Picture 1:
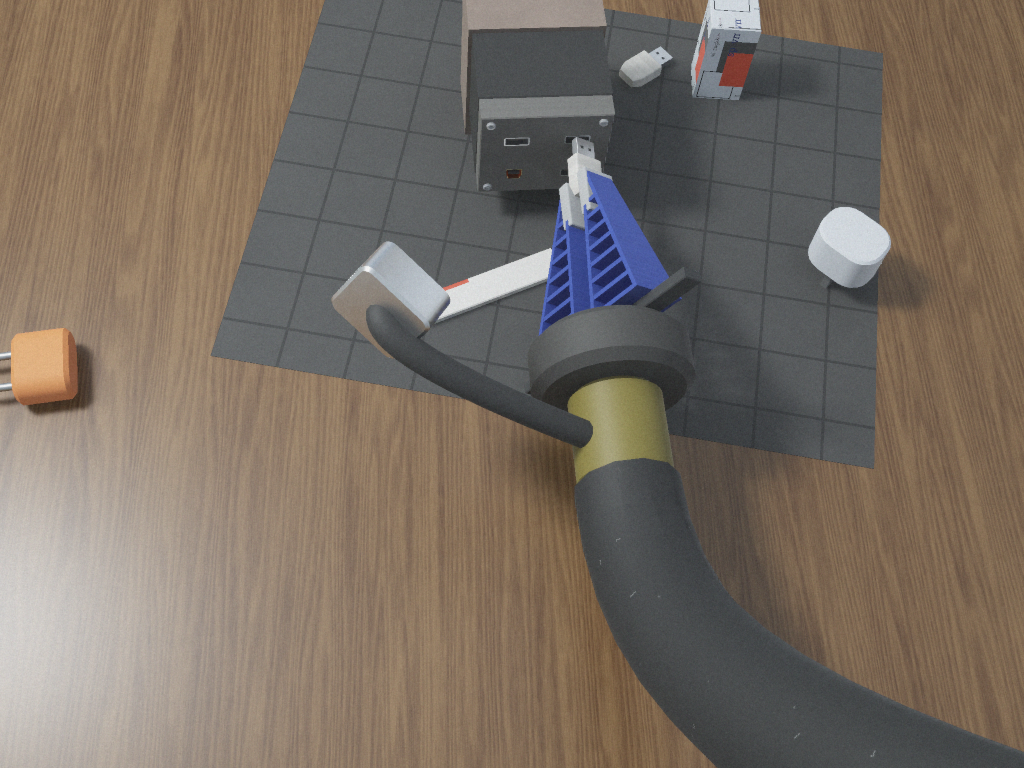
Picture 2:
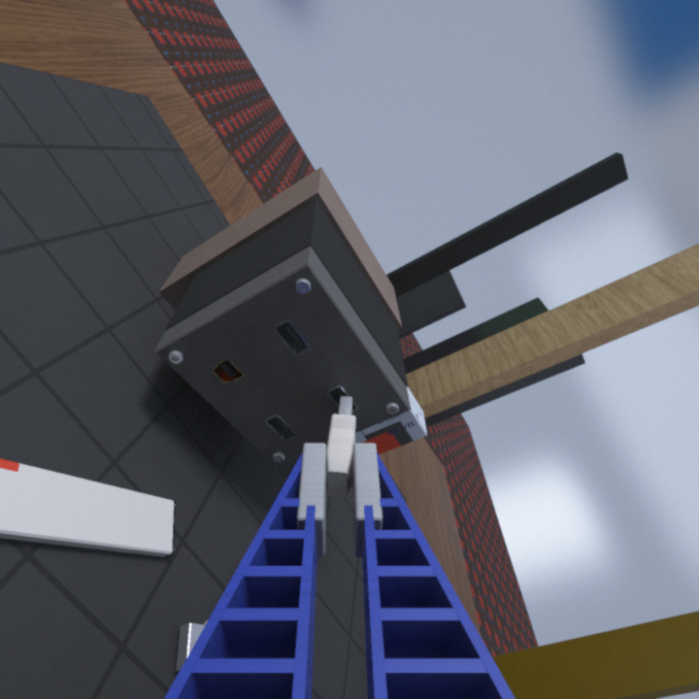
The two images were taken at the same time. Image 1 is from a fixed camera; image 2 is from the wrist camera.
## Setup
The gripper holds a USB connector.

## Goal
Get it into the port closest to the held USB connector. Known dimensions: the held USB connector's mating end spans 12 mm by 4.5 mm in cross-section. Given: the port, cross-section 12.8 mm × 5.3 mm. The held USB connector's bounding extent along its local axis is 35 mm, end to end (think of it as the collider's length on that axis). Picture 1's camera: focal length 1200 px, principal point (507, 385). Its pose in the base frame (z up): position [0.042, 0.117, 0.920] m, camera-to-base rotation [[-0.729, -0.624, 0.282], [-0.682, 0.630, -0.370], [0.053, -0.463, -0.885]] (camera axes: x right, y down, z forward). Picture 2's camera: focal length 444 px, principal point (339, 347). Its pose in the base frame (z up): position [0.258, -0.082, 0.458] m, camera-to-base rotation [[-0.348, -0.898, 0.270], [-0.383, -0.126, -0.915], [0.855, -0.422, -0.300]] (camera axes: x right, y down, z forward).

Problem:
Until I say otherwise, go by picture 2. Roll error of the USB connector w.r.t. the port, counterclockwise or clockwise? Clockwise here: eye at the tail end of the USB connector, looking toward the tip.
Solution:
clockwise

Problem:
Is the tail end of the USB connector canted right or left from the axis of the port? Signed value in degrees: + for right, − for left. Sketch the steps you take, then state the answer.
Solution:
Tip at (346, 407)
30 mm back along its center line: (338, 472)
If it were straight, that would be at (347, 471)
The difference has a component of 8.8 px left
At about 3.08 px/mm, that's 8.8 / 3.08 = 2.9 mm
Its tail end leans asin(2.9 / 30) = 6° that way, so its tip points right
=> -6

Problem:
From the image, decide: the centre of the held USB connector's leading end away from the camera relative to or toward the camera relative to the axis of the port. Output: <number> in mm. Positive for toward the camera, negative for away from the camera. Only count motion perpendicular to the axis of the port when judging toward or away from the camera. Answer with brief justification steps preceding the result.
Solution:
Picture 2: tip at (346, 407), port at (342, 400)
Picture 1: tip at (582, 141), port at (577, 139)
Let g be the gap along the axis, d the offset away from picture 2's camera, and s the offset to the right in picture 2
s ≈ 1.4 mm
In picture 2 it looks 2.8 mm out along the axis: 0.67 g + 0.74 d = 2.8
In picture 1 it looks 2.8 mm across the axis (right is positive): 0.75 d + 0.66 s = 2.8
Solving: g = 1.4 mm, d = 2.5 mm
=> -2.5
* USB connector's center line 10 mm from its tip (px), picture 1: (583, 157)
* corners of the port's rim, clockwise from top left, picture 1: (566, 136), (589, 136), (588, 142), (565, 143)
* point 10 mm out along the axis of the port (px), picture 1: (579, 154)
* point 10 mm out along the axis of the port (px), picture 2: (342, 419)
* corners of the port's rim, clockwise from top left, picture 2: (327, 392), (339, 386), (357, 408), (345, 413)
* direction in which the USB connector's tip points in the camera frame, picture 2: [0.09, -0.59, 0.80]
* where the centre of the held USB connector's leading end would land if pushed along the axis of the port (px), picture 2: (346, 405)
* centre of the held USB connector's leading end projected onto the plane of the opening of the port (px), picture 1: (582, 139)
